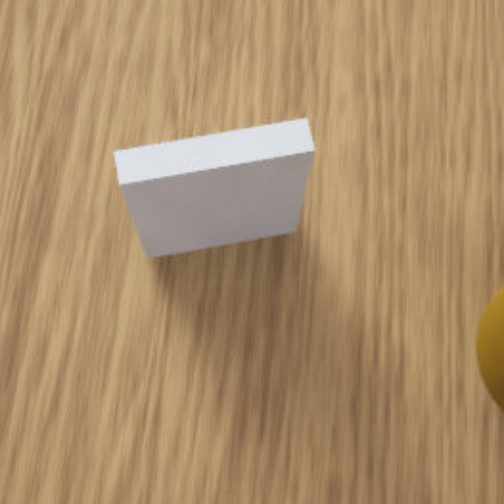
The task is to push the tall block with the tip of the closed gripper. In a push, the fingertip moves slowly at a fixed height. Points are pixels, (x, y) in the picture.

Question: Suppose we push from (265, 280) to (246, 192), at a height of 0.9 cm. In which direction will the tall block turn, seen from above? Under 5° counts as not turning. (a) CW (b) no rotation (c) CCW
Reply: c
